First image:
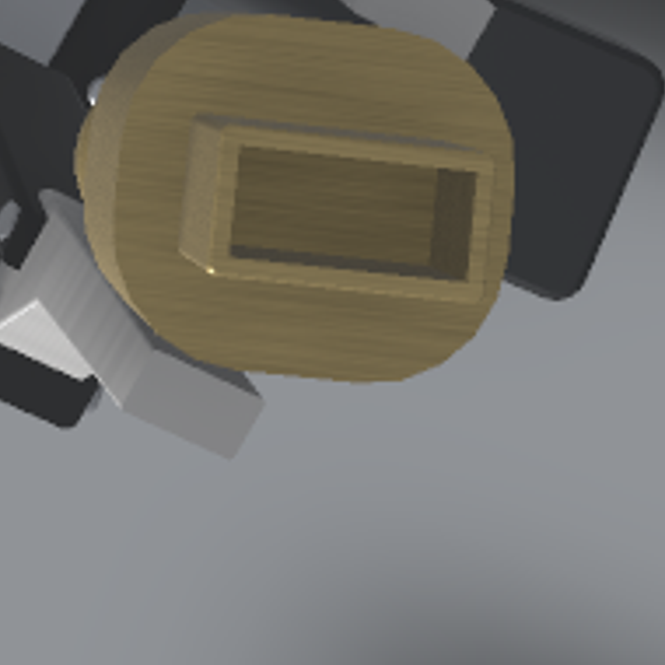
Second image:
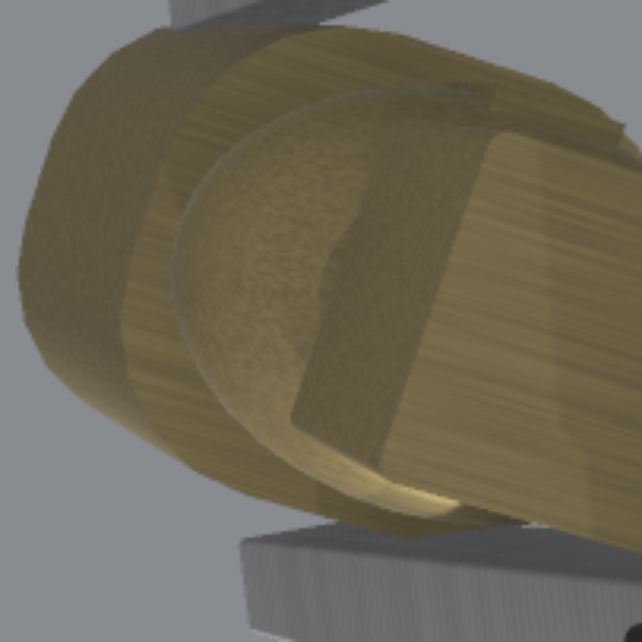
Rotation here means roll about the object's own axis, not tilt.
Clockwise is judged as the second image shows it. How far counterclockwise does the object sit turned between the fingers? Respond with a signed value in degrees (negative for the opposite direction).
-22.4
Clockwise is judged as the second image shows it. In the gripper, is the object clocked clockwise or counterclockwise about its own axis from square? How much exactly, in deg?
Clockwise, 22.4°
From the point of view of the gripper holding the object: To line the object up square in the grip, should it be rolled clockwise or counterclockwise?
Counterclockwise
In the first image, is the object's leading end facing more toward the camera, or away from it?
Toward
